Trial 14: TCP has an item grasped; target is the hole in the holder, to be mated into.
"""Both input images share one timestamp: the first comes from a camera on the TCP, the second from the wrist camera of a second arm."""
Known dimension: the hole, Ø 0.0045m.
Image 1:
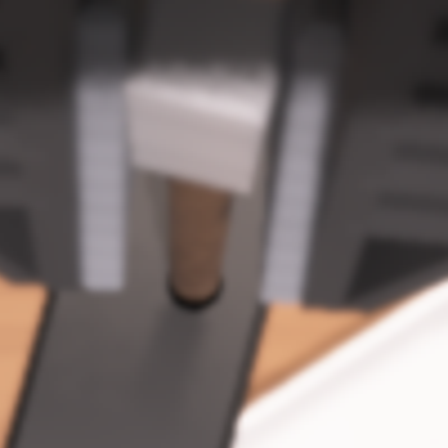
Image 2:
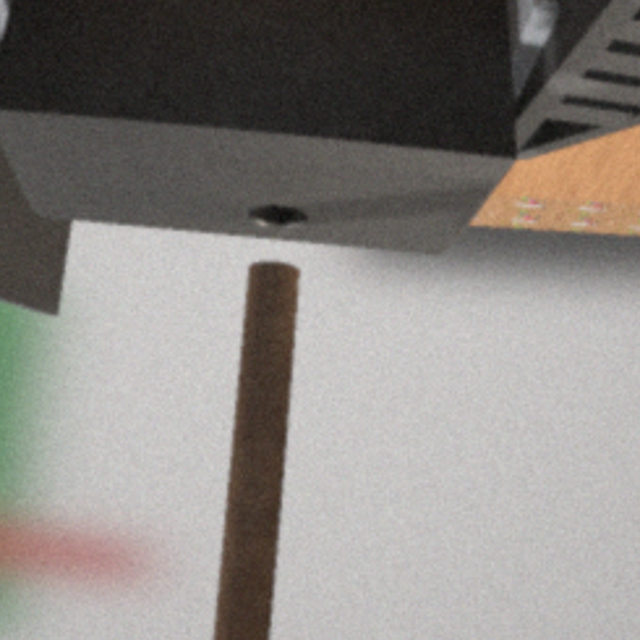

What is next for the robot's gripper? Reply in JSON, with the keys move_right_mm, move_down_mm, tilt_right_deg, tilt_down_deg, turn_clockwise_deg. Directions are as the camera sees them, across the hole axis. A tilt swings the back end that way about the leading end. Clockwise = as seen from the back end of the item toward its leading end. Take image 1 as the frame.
{"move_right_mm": 0.0, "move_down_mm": 0.0, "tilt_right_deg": 0, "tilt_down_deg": 0, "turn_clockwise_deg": 0}

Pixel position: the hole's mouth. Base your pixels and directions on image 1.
[194, 283]

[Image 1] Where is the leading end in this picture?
[195, 273]

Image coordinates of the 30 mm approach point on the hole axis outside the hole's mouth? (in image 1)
[202, 199]

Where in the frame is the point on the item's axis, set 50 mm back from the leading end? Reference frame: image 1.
[208, 80]

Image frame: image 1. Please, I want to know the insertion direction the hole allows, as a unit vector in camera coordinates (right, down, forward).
[-0.01, 0.07, 1.00]

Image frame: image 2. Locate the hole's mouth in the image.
[278, 216]

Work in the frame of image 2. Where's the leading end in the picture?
[274, 269]

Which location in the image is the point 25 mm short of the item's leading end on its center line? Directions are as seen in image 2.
[246, 590]

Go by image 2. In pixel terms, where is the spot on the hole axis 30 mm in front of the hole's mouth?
[246, 597]

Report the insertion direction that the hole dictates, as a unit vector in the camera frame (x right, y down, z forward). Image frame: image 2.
[0.09, -0.93, 0.36]

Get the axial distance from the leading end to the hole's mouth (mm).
5 mm

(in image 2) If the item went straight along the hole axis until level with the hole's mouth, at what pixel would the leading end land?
[278, 216]

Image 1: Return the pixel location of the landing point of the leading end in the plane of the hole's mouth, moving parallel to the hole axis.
[194, 283]

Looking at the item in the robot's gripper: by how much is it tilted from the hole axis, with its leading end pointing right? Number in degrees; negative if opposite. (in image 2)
0

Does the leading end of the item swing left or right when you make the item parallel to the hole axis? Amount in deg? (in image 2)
0°
